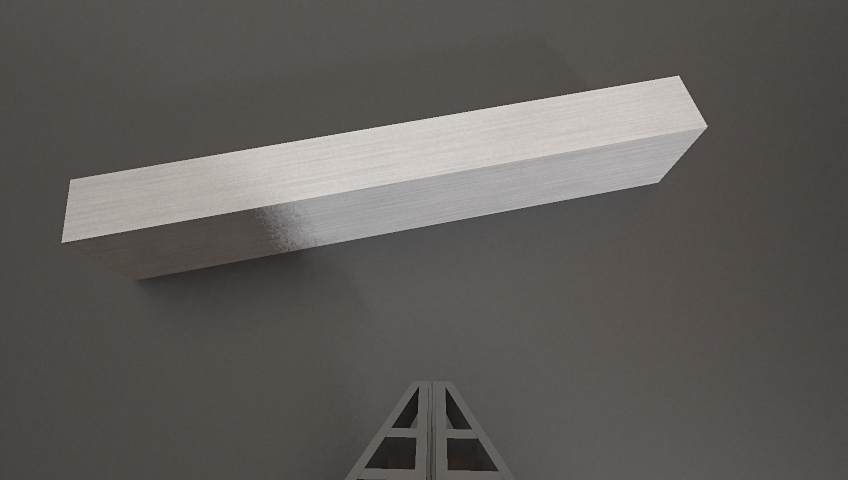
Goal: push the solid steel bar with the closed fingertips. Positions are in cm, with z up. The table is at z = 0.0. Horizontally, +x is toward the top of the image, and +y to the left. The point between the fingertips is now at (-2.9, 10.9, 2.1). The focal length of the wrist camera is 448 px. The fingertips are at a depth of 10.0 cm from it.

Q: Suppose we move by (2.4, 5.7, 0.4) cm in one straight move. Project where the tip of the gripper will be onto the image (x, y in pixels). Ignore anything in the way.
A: (189, 285)

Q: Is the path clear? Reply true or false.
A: true

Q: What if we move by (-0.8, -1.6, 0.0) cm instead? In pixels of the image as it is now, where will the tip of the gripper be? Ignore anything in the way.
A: (506, 432)

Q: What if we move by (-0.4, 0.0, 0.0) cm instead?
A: (433, 413)

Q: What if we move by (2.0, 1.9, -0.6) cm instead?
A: (355, 312)

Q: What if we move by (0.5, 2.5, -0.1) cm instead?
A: (321, 370)

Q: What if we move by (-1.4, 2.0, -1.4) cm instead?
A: (350, 459)

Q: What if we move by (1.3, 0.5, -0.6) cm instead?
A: (409, 341)
